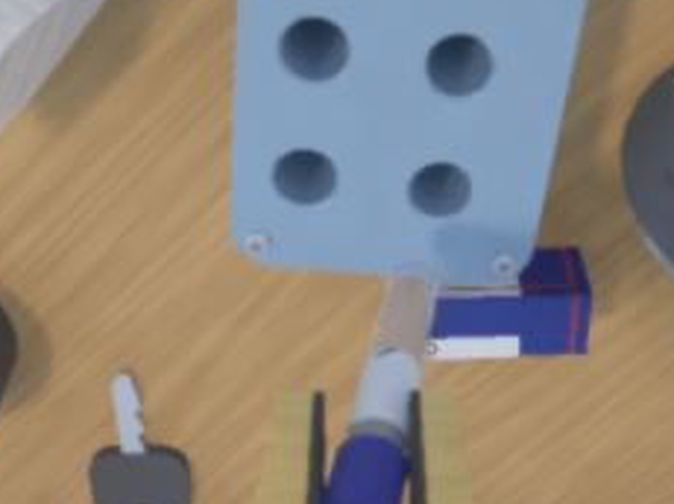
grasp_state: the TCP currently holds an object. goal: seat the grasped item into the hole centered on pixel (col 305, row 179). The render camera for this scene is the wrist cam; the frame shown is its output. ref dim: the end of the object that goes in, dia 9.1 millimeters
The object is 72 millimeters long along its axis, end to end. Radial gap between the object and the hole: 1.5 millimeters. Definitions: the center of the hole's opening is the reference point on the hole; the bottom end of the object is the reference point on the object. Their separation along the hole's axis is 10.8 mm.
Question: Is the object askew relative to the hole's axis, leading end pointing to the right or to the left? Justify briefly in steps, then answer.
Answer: Leading end at [418, 262]
50 mm back along its center line: [379, 428]
If it were straight, that would be at [431, 443]
The difference has a component of 51.7 px to the left
At about 6.63 px/mm, that's 51.7 / 6.63 = 7.8 mm
Its rear end leans asin(7.8 / 50) = 9° that way, so its leading end points to the right
Answer: right
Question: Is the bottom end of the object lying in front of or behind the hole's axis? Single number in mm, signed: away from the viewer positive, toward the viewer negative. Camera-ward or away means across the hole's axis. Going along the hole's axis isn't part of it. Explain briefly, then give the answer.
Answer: Leading end at [418, 262], hole at [305, 179]
Gap along the axis ≈ 10.8 mm
Pushed straight in, it lands at [416, 232]
Its miss has a component of 51.7 px away from the viewer
Scale that way ≈ 4.49 px/mm
Offset = 51.7 / 4.49 = 11.5 mm
Answer: 11.5
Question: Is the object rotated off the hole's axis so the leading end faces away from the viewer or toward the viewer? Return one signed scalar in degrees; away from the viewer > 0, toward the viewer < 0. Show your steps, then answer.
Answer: If it were straight, the object would be seen about 33° from end-on
It's seen about 31° from end-on
Its rear end leans 33 - 31 = 2° toward the viewer, so its leading end points away from the viewer
Answer: 2
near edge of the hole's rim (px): [304, 150]
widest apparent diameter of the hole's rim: 65 px
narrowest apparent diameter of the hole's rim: 56 px
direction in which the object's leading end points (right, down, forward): [0.07, -0.51, 0.86]
